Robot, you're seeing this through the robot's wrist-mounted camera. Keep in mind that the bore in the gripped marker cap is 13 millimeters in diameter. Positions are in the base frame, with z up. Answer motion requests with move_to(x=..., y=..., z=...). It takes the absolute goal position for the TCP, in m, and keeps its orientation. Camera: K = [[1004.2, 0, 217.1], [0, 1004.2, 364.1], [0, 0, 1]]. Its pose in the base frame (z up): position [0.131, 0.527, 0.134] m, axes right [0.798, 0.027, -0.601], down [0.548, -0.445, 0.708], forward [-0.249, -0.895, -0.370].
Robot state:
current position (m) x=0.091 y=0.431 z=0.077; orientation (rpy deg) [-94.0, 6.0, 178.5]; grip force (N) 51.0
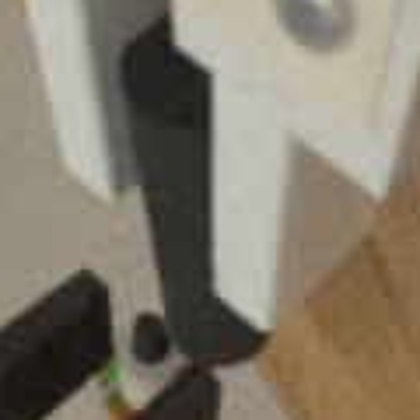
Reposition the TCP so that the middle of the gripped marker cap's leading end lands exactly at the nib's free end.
move_to(x=0.082, y=0.428, z=0.083)
